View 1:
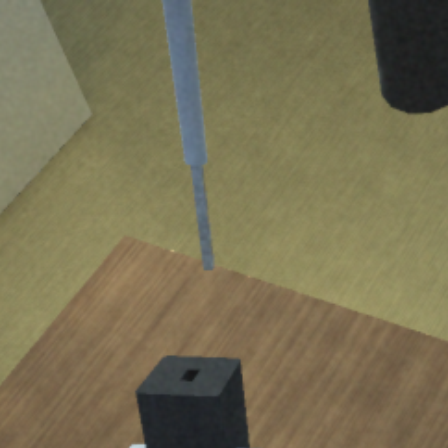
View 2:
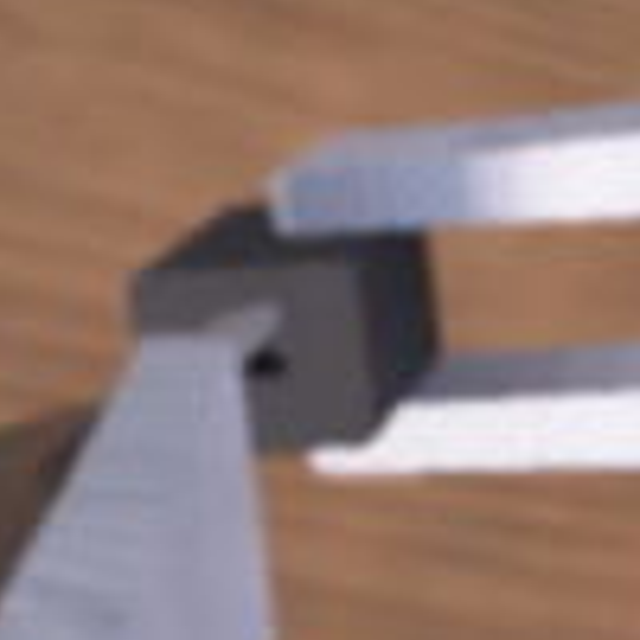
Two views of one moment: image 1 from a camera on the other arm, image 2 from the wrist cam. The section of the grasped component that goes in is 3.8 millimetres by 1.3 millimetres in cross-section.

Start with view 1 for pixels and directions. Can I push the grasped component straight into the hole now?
No. Roll the grasped component 12° clockwise, as seen from its tail end. Move the grasped component 4.7 mm left and 6.6 mm farther from the camera. Then slide it straight in.
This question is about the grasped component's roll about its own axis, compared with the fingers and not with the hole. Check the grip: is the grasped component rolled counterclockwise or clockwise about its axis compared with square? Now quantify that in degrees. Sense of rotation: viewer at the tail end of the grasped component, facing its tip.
17° counterclockwise
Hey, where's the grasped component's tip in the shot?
(209, 266)
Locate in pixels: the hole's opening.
(190, 375)
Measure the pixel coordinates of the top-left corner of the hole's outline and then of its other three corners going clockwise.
(188, 369), (199, 369), (192, 380), (180, 380)
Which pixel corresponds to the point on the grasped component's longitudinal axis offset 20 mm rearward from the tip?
(189, 107)
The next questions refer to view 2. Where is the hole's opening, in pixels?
(252, 363)
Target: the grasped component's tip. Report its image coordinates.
(248, 319)
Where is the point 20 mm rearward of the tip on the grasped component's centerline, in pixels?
(162, 398)
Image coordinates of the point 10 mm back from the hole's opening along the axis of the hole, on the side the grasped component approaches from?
(216, 398)
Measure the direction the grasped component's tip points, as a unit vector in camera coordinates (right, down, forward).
[0.01, -0.33, 0.94]
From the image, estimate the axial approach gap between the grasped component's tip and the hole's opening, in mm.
18.3
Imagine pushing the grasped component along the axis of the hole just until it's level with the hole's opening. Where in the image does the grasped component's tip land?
(311, 261)
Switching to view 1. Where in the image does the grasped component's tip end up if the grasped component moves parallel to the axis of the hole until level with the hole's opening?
(223, 389)
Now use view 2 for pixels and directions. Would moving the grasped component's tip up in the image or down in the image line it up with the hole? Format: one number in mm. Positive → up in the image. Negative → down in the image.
-6.8
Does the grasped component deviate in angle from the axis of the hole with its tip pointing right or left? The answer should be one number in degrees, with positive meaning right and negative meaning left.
0
